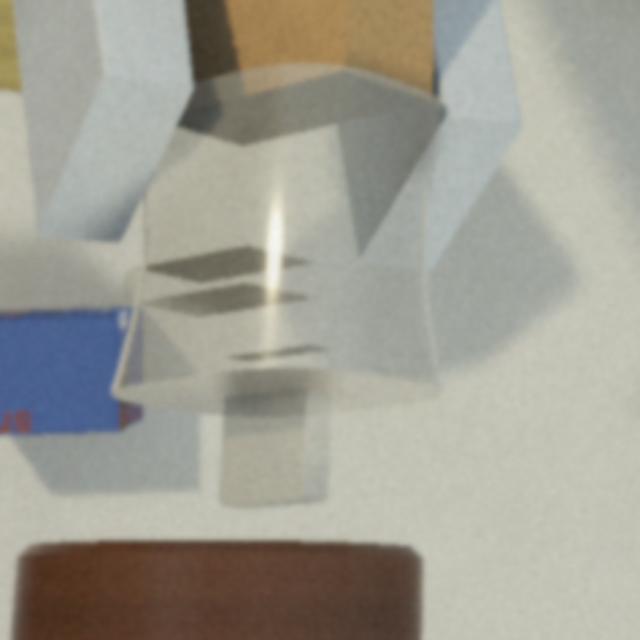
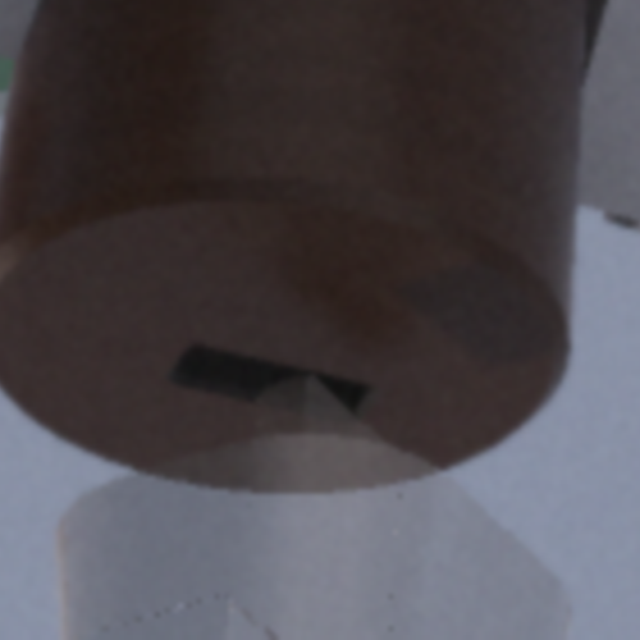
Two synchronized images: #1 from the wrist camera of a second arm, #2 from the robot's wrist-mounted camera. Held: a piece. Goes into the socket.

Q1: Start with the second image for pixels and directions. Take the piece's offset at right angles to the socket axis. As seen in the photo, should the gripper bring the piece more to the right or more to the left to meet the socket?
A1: It should bring it more to the left.
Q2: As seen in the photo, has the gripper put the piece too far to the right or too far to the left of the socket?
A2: It has put it too far to the right.
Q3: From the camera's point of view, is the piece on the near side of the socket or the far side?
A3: The near side.
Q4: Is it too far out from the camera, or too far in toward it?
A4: Too far in toward the camera, 2 mm.
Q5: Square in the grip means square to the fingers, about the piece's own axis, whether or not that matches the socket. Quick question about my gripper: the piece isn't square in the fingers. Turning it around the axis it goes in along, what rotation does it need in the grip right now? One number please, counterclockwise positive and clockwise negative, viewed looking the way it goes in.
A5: -26°
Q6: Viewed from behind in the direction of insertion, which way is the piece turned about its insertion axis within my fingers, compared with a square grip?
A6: Anticlockwise
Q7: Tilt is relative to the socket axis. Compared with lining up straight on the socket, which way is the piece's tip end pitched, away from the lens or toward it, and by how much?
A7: Away from the lens, 2°
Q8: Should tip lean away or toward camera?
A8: toward
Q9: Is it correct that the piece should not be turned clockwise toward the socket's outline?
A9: Yes
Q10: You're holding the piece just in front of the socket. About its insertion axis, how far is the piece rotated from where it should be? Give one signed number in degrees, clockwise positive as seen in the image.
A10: +38°
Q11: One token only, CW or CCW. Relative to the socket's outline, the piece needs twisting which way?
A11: CCW
